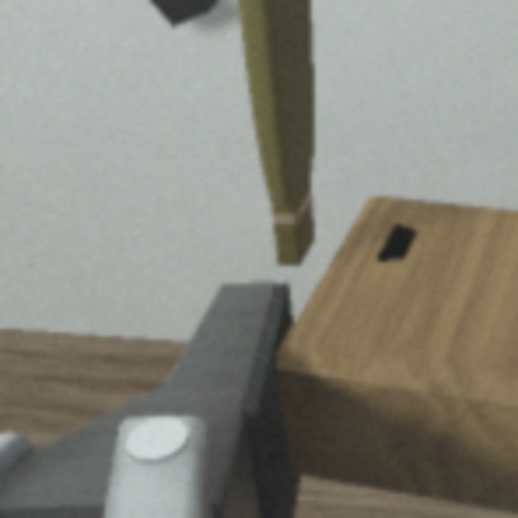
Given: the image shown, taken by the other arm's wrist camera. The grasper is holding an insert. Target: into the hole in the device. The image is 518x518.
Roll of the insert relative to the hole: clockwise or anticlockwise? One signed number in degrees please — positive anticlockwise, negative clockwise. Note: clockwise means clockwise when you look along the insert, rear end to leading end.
+3
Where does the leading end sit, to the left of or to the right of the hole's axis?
Left
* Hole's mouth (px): (398, 243)
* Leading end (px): (297, 251)
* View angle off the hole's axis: 53°
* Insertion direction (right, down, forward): [0.06, 0.86, 0.50]
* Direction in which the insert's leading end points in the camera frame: [-0.01, 0.87, 0.50]
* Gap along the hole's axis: 0.9 mm
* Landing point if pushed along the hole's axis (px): (298, 257)
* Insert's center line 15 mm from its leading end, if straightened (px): (274, 123)
